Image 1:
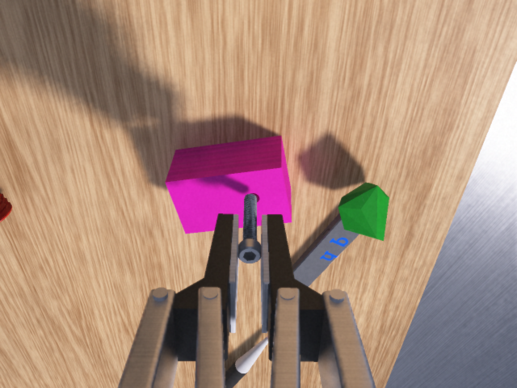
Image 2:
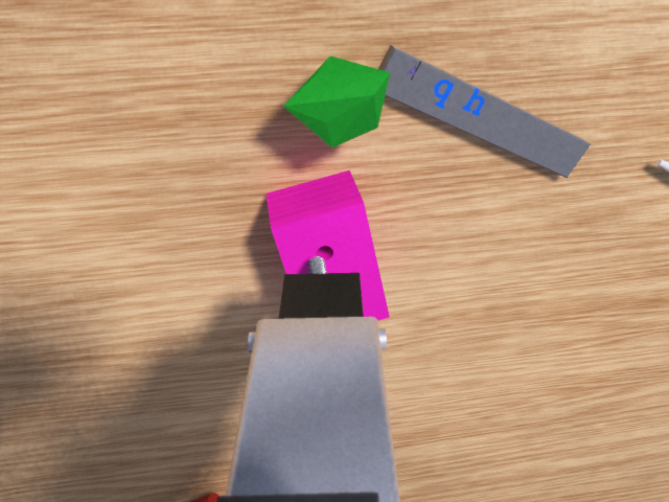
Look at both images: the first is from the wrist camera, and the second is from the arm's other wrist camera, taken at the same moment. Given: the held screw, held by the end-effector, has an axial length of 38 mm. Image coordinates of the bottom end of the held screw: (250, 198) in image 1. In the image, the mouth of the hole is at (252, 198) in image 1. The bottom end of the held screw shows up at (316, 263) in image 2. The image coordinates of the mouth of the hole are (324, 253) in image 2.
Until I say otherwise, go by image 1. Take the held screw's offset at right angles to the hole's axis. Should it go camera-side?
No.
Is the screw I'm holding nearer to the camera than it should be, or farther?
It's nearer than it should be.
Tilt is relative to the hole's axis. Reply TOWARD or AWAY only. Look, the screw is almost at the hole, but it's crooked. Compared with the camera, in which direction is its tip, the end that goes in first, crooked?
AWAY
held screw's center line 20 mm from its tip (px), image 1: (250, 226)
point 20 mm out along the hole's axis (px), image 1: (250, 227)
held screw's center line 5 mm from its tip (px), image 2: (317, 270)
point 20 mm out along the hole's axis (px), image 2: (333, 285)
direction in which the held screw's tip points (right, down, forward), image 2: [-0.11, -0.49, 0.86]
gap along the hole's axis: 4.3 mm
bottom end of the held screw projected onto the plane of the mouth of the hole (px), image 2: (315, 256)
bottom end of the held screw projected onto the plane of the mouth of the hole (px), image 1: (250, 192)
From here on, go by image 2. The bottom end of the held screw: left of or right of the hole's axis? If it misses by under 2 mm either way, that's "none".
left
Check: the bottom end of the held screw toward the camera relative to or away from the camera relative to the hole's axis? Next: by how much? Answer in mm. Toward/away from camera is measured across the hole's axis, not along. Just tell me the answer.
0.3 mm away
